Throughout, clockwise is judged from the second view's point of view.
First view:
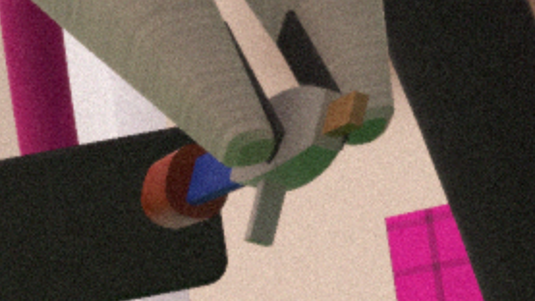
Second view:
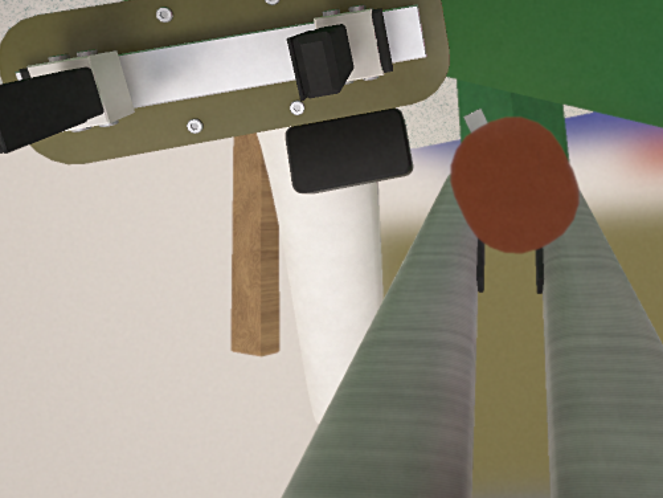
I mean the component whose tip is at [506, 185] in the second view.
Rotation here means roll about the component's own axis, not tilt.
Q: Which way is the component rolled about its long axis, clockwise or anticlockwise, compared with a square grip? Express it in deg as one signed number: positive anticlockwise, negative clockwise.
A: 26
